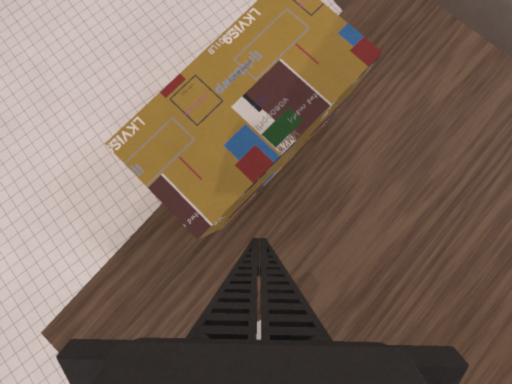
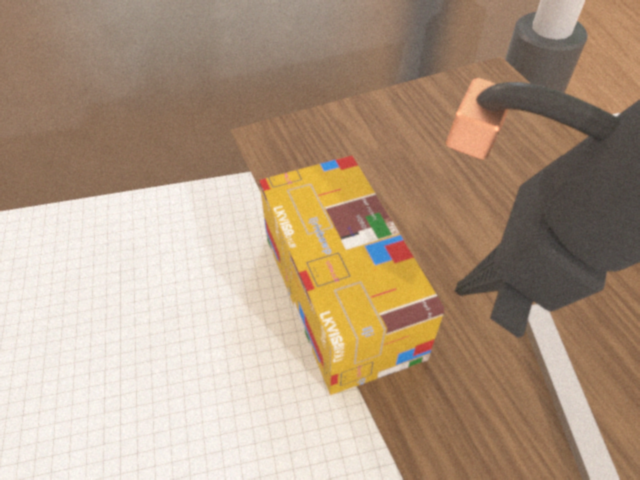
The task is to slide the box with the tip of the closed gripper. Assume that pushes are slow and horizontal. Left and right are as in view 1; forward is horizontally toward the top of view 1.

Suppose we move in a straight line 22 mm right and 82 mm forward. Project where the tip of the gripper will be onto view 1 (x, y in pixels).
(288, 128)

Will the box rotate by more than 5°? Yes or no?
Yes
